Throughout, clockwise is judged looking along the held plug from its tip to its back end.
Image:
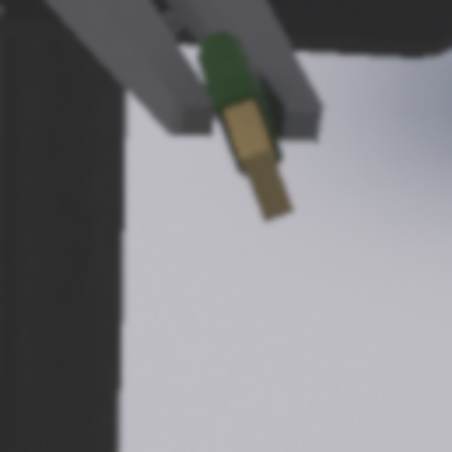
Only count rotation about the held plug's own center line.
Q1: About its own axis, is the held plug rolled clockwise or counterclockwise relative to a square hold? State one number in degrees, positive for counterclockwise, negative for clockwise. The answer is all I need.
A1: 28
